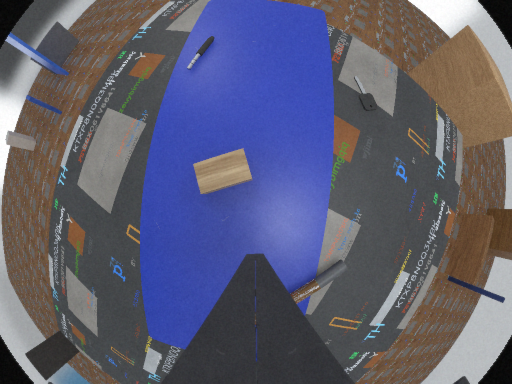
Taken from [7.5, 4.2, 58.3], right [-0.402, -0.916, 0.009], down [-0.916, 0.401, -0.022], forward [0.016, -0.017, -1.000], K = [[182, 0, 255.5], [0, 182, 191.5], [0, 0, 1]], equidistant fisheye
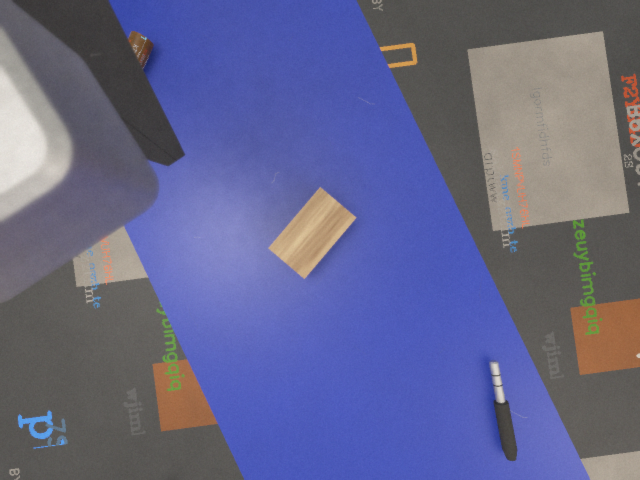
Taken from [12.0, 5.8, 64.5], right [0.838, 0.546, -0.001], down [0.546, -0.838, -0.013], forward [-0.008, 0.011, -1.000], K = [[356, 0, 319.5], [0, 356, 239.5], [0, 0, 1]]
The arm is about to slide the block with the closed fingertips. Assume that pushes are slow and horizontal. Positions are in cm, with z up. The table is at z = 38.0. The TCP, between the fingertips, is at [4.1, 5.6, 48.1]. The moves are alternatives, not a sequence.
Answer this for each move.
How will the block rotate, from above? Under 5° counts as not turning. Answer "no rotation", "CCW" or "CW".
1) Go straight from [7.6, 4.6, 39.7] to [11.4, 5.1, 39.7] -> CCW
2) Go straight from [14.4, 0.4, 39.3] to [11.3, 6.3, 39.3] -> CW
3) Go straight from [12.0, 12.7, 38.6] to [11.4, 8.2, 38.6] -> no rotation
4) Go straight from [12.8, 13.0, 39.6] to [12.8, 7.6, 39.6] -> CW
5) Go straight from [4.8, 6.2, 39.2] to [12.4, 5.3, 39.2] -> CCW
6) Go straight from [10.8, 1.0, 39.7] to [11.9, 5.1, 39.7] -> CCW
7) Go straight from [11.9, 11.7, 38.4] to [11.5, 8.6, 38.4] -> no rotation
